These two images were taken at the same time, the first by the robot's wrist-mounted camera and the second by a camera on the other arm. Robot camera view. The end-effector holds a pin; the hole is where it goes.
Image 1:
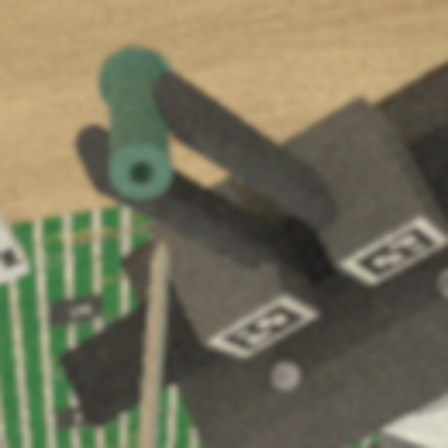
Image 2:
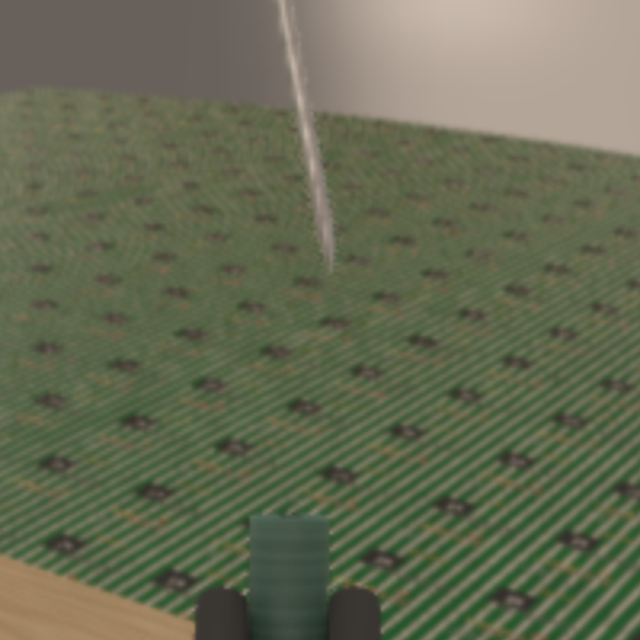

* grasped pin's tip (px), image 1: [162, 241]
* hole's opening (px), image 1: [141, 173]
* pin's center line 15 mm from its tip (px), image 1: [155, 333]
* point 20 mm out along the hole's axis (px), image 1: [145, 251]
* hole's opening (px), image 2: [289, 515]
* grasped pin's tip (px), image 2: [331, 271]
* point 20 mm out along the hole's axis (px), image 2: [291, 317]
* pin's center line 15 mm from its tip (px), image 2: [306, 128]
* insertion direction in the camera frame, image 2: [-0.01, 0.98, 0.17]
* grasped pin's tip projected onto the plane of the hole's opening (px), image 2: [328, 514]
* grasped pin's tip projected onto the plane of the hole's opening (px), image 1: [155, 143]
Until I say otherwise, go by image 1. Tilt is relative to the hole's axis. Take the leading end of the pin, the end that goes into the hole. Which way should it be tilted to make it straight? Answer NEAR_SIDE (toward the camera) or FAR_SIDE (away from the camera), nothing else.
FAR_SIDE
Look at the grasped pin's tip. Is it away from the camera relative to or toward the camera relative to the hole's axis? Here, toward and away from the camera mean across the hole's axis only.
toward
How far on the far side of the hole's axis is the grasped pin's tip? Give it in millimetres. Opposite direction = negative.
-4.3
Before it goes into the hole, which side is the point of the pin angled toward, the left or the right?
It's angled toward the right.
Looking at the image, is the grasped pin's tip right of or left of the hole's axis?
right
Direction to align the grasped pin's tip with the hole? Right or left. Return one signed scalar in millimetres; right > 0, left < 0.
-2.0
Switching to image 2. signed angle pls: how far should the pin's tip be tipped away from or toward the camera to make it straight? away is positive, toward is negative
-7.1°
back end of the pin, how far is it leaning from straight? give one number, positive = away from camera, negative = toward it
-7.1°
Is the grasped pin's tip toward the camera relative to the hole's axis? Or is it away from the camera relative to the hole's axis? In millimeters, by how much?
2.5 mm away
